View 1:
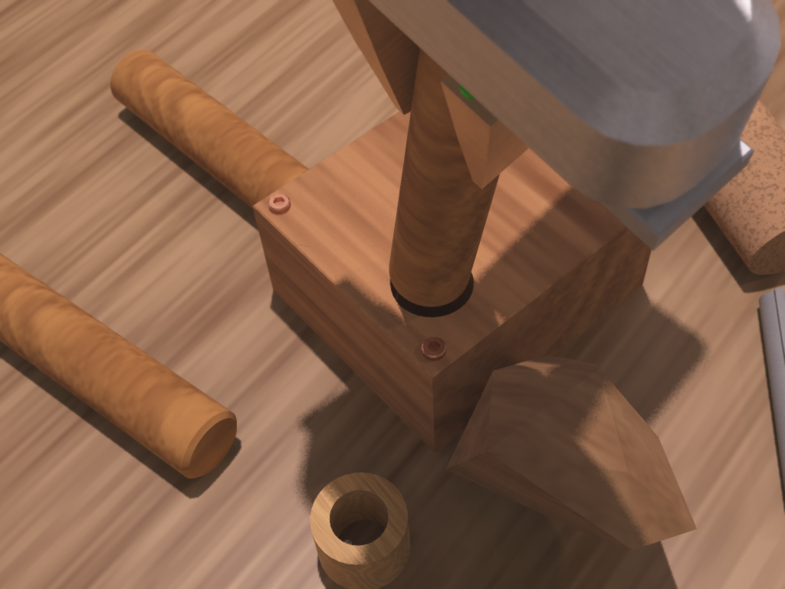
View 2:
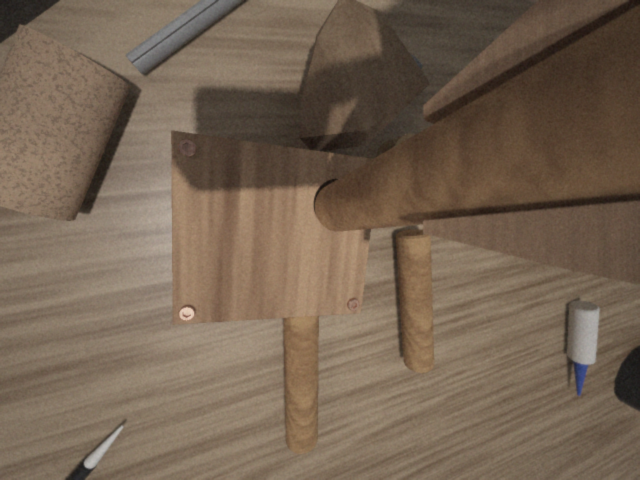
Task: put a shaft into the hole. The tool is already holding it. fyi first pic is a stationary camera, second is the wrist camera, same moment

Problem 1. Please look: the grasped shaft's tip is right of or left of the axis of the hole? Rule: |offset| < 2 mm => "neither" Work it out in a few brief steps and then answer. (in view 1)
Tip at (428, 272), hole at (432, 282)
Gap along the axis ≈ 1.9 mm
Pushed straight in, it lands at (428, 277)
Its miss has a component of 2.9 px left
Scale that way ≈ 3.84 px/mm
Offset = 2.9 / 3.84 = 0.8 mm
Final answer: neither

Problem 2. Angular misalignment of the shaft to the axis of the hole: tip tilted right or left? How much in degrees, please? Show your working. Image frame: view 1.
Tip at (428, 272)
50 mm back along its center line: (452, 163)
If it were straight, that would be at (424, 137)
The difference has a component of 27.1 px right
At about 4.58 px/mm, that's 27.1 / 4.58 = 5.9 mm
Its tail end leans asin(5.9 / 50) = 7° that way, so its tip points left
Final answer: Left, 7°

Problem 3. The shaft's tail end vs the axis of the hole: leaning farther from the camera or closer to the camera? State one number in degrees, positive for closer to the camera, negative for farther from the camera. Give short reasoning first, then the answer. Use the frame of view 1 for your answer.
If it were straight, the shaft would be seen about 37° from end-on
It's seen about 29° from end-on
Its tail end leans 37 - 29 = 8° closer to the camera, so its tip points farther from the camera
Final answer: 8

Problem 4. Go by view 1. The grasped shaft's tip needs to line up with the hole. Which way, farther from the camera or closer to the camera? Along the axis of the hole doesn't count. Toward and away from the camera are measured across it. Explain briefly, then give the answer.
View 1: tip at (428, 272), hole at (432, 282)
View 2: tip at (336, 208), hole at (336, 203)
Let g be the gap along the axis, d the offset away from view 1's camera, and s the offset to the right in view 1
s ≈ -0.8 mm
In view 1 it looks 2.6 mm out along the axis: 0.59 g + 0.81 d = 2.6
In view 2 it looks 0.2 mm out along the axis: 0.36 g - 0.55 d - 0.75 s = 0.2
Solving: g = 1.8 mm, d = 1.9 mm
Final answer: Closer
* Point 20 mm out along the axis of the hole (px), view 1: (430, 234)
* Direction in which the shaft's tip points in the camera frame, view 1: [-0.07, 0.45, 0.89]
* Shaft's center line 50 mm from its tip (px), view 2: (408, 185)
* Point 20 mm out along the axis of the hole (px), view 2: (355, 206)
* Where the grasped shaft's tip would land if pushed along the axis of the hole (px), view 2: (335, 207)

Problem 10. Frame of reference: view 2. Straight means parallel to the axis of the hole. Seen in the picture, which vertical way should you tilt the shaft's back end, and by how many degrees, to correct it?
Down, 11°

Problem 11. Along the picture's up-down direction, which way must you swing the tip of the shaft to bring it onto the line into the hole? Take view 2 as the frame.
Upward
